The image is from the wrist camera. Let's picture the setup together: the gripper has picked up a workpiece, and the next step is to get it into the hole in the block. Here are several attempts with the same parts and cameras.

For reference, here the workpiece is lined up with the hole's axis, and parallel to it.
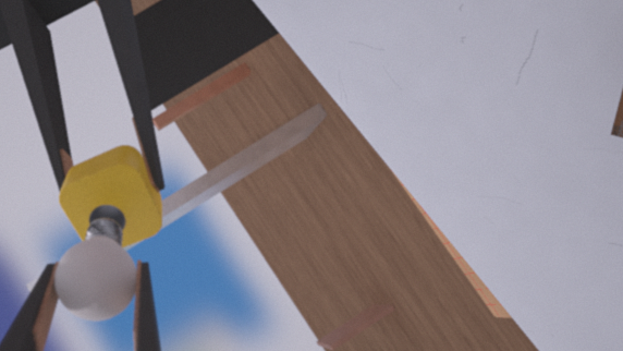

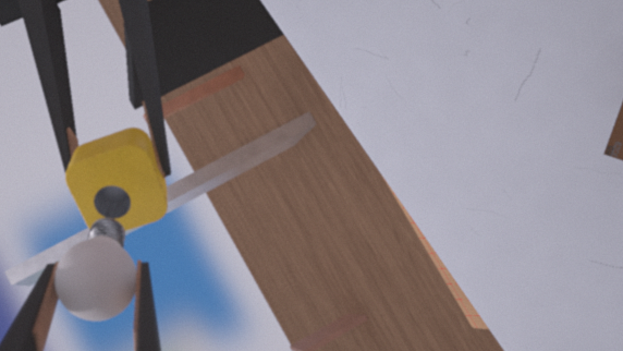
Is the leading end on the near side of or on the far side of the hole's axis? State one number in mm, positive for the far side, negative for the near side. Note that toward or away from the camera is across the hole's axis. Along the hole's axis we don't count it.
5.8

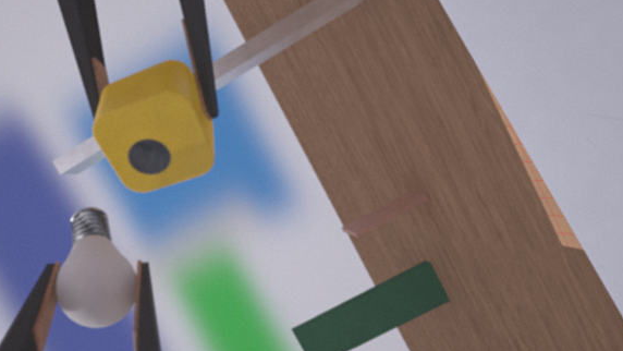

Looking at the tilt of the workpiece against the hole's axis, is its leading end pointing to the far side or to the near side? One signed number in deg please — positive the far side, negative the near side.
-1.2

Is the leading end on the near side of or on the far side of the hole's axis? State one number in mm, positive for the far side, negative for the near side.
23.9

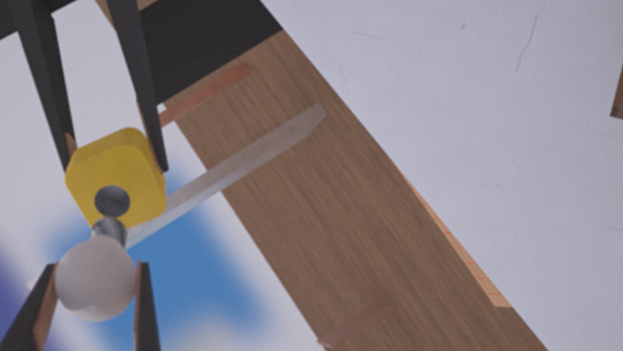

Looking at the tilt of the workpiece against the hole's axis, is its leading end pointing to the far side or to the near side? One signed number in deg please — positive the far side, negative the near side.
-2.4

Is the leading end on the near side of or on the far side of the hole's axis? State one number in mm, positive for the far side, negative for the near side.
4.1

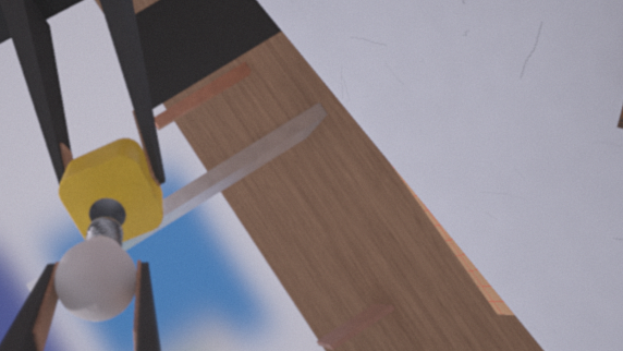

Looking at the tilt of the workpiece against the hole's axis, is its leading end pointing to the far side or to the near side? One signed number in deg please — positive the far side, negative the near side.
-1.3

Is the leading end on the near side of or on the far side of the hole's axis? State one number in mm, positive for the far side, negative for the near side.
2.2

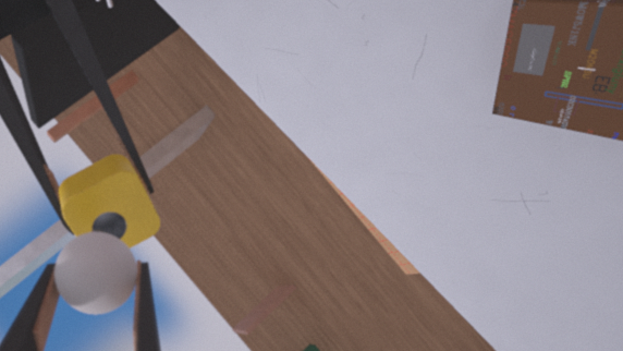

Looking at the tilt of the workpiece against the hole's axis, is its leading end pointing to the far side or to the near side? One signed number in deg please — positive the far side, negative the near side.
15.8
